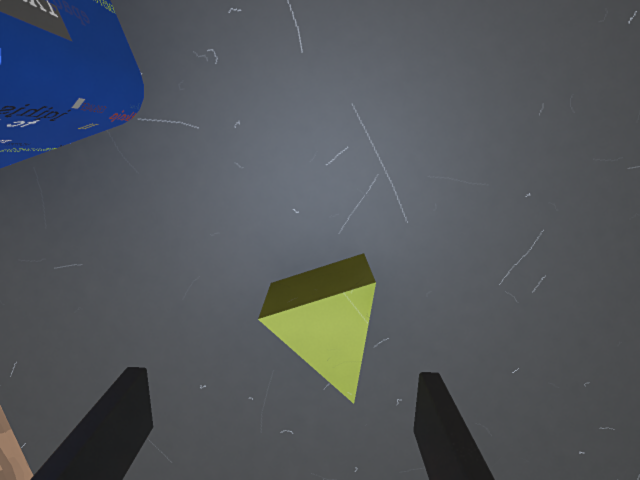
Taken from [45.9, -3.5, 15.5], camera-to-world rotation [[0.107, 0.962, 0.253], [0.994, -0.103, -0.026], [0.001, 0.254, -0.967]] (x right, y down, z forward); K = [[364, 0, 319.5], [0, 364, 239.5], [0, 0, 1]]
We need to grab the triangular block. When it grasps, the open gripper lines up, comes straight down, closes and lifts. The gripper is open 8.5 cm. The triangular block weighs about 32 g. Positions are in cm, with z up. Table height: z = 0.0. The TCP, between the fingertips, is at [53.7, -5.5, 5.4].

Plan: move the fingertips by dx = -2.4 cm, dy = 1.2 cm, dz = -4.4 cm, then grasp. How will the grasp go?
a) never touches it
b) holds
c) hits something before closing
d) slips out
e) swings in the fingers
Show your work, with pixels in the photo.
Open fingertips: [214, 274] and [415, 278]
Their height above the table: 1.0 cm
Way in: clear.
The fingers overlap it by 2.6 cm from their tips.
Width at the pads: 4.1 cm
Once gripped, the pads press on it head-on.
Weight: about 32 g
Center of mass: [328, 315], 1.2 cm horizontally from the middle of where it's gripped
The pads can hold that.
Answer: b

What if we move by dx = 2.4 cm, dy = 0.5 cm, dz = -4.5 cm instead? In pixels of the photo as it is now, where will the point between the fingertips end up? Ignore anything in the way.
[310, 375]

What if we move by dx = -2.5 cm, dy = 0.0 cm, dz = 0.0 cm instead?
[272, 328]

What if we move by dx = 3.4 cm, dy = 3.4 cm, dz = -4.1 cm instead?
[375, 394]

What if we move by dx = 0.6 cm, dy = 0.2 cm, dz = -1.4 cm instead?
[295, 384]
